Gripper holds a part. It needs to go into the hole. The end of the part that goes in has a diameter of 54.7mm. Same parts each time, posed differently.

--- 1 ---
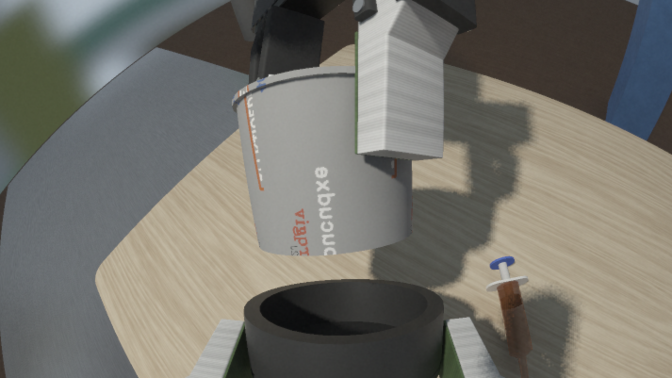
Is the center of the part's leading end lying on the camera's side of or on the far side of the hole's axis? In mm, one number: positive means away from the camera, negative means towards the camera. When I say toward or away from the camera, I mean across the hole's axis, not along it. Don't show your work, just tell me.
-1.6
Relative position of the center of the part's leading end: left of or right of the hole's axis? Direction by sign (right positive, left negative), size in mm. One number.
-2.0
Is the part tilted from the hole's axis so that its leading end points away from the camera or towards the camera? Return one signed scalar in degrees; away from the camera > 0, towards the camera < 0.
4
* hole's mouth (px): [343, 302]
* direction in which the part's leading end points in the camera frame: [0.10, 1.00, 0.01]

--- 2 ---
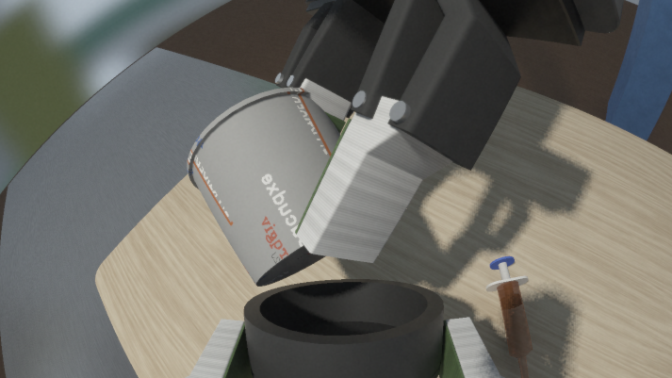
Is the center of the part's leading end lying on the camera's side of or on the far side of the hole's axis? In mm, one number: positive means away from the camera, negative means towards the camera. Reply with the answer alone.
1.7
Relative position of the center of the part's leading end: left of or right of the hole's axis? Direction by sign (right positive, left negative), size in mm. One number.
-7.4
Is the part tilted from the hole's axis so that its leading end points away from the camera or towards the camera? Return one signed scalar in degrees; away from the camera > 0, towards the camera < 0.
-17
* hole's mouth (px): [343, 302]
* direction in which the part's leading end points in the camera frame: [0.54, 0.80, -0.27]

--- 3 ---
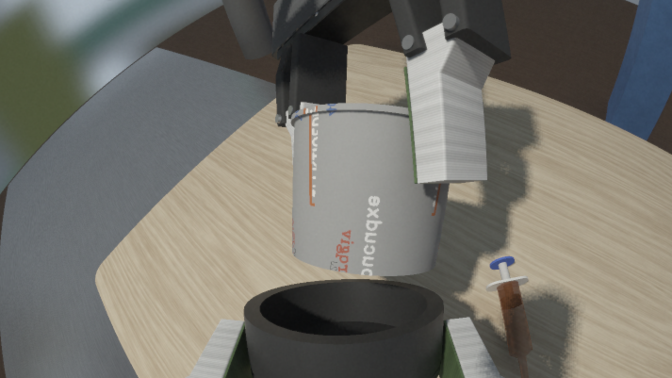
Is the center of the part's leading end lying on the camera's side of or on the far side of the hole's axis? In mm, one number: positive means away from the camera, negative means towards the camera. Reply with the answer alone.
6.2
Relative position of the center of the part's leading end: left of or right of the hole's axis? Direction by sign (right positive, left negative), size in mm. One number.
8.3
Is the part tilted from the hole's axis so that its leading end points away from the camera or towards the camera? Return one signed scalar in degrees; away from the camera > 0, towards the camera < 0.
2
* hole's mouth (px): [343, 302]
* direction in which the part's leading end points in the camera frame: [-0.09, 1.00, -0.04]

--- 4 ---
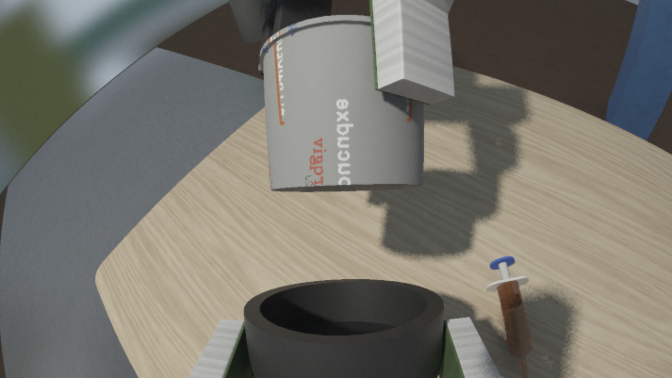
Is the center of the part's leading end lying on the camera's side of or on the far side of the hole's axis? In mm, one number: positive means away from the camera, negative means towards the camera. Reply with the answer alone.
-0.6
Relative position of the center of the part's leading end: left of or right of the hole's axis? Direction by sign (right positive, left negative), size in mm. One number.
2.7
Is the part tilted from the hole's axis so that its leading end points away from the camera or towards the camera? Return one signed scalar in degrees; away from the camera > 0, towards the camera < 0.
0
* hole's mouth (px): [343, 302]
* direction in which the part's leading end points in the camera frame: [0.03, 1.00, -0.07]

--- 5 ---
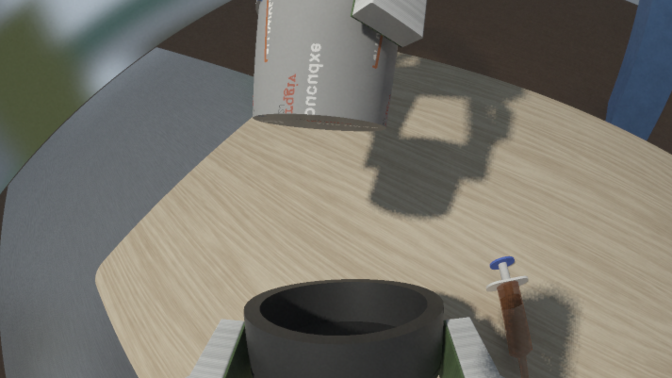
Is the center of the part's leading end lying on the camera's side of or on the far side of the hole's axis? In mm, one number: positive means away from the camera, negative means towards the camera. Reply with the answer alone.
11.7
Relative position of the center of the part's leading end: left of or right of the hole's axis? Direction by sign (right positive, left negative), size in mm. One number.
-7.2
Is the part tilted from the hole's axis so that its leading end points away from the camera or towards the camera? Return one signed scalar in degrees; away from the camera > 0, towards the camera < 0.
8
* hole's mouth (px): [343, 302]
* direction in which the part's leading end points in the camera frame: [-0.08, 0.99, 0.07]

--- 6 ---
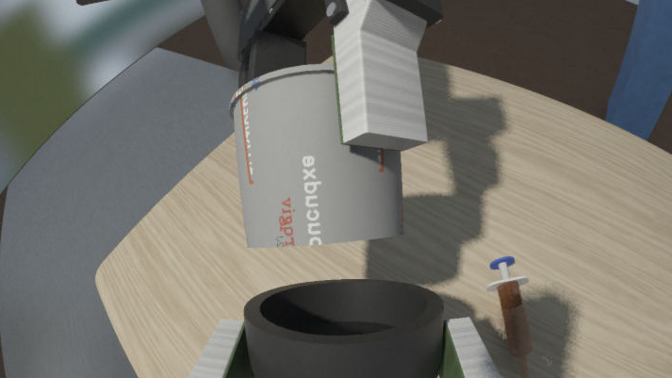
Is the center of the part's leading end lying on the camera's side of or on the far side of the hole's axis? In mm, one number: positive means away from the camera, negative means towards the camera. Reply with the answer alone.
-3.5
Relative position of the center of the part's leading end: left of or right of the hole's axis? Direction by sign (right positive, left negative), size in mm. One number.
-5.5
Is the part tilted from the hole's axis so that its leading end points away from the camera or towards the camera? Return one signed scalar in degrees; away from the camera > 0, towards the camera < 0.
-6
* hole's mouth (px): [343, 302]
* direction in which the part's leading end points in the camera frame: [0.09, 0.98, -0.16]

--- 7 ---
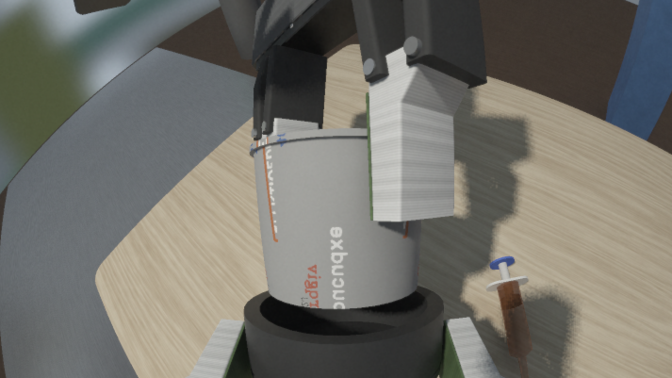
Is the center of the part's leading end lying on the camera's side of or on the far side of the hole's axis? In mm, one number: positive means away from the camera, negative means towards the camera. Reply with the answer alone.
0.0
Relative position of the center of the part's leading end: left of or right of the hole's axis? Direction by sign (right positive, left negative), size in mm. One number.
0.0
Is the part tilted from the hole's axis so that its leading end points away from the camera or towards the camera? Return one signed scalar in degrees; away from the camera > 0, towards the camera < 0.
0
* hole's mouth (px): [343, 302]
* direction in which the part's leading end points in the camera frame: [0.03, 1.00, -0.07]

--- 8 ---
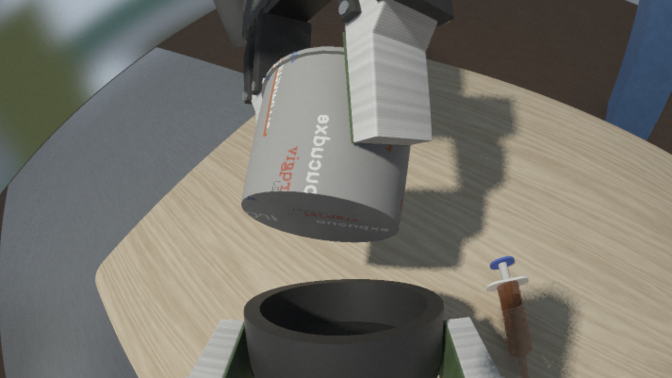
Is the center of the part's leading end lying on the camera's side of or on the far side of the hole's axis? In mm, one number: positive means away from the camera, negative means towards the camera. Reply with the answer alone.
-5.7
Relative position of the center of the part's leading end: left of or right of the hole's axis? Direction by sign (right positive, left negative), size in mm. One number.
-7.5
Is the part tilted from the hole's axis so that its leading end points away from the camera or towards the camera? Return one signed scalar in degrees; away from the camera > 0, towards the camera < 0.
-20
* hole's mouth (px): [343, 302]
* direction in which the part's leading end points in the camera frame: [-0.12, 0.91, -0.41]
